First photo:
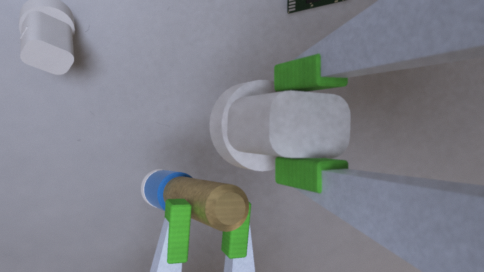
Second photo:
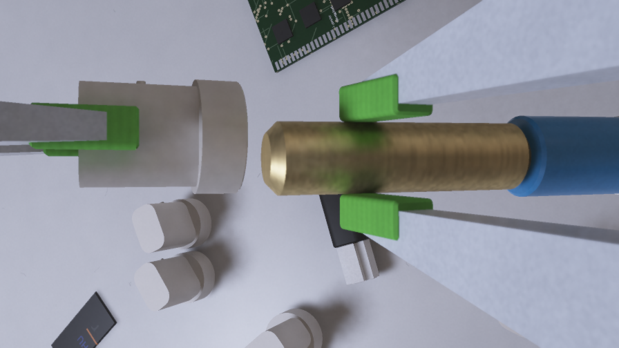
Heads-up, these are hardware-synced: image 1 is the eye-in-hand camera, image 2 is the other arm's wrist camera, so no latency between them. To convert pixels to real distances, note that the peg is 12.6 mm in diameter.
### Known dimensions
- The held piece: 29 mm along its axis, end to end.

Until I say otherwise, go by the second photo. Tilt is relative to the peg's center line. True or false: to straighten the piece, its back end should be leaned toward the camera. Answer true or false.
false
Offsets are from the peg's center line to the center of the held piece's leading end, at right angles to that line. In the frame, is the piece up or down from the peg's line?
It's up from the line in the frame.
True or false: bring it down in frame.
True
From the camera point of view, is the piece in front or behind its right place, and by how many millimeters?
Behind, 21.9 mm
